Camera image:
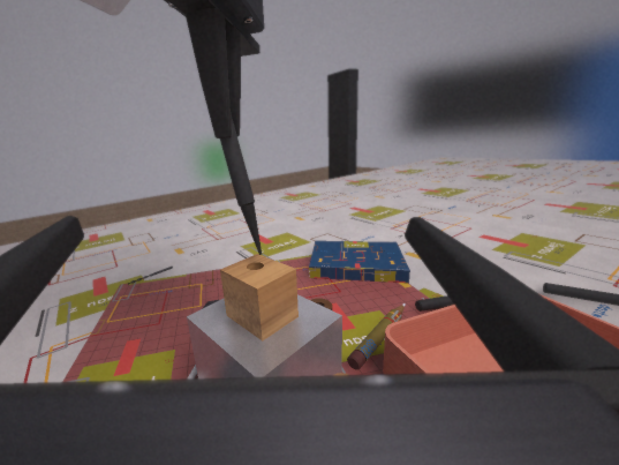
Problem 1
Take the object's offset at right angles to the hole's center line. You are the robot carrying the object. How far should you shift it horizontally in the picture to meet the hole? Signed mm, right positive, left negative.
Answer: -3.8 mm

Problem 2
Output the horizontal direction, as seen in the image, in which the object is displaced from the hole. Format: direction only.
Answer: right

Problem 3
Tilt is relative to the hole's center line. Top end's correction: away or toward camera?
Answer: toward

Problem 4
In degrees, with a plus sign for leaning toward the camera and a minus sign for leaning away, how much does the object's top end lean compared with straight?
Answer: -12.4°

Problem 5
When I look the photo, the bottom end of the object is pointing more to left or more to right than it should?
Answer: right

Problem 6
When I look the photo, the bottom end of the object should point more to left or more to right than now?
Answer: left

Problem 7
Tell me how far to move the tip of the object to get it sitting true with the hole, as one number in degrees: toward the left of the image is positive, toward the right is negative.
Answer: 9.9°

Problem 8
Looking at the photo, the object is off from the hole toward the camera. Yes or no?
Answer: No

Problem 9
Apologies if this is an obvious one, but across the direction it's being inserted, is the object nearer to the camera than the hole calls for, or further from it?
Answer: further
